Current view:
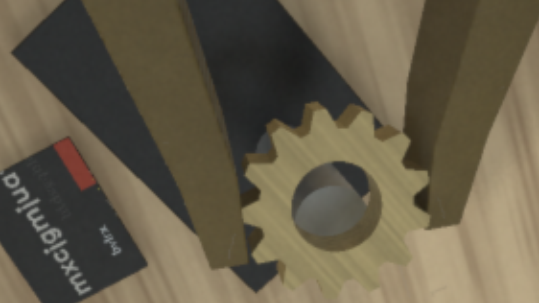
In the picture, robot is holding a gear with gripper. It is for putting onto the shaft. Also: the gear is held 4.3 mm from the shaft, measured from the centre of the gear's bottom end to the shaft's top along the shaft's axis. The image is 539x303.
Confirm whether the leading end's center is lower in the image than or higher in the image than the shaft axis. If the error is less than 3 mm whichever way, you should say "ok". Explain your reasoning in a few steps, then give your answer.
Leading end at (327, 194), shaft at (332, 223)
Gap along the axis ≈ 4.3 mm
Pushed straight on, it lands at (322, 187)
Its miss has a component of 36.9 px toward the top of the picture
Scale that way ≈ 6.24 px/mm
Offset = 36.9 / 6.24 = 5.9 mm
=> Higher
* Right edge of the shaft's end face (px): (370, 221)
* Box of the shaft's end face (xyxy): [294, 186, 370, 260]
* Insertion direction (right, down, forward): [-0.19, -0.36, 0.91]
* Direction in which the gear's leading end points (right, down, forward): [-0.16, -0.32, 0.93]
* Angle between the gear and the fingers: 55 degrees
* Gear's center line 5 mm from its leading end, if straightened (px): (333, 202)
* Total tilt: 3 degrees
